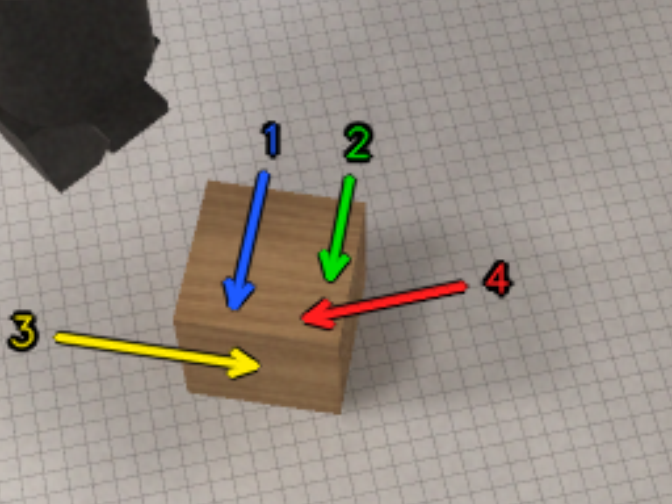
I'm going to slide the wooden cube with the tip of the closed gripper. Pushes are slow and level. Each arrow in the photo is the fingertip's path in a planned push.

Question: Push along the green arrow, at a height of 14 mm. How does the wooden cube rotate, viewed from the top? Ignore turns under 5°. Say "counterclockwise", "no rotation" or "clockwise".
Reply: clockwise
